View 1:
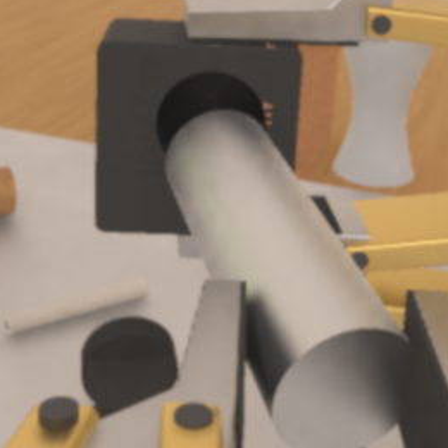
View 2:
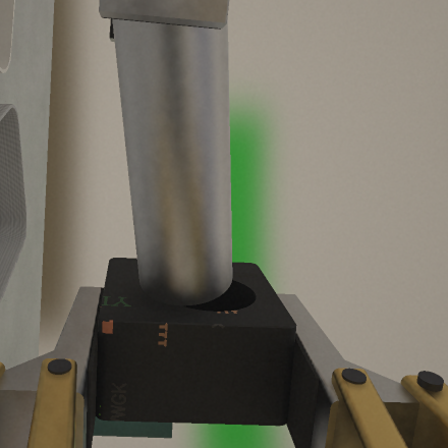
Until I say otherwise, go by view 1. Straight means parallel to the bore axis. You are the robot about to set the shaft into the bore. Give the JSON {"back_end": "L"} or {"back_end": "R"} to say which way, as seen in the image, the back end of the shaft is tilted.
{"back_end": "R"}
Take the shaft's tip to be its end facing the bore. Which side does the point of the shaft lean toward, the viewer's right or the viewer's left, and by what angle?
The viewer's left, 14°
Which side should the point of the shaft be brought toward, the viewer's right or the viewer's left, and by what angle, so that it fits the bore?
The viewer's right, 14°
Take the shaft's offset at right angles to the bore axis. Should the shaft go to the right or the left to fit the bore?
It should go to the left.
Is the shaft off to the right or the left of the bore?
It's off to the right.
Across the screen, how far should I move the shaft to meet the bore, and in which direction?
1.4 mm to the left
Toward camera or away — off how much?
6.3 mm away from the camera.
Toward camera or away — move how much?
6.3 mm toward the camera.
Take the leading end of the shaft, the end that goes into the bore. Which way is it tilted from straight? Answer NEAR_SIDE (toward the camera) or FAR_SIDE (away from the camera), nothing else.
NEAR_SIDE
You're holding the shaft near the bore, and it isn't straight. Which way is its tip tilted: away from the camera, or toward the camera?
toward
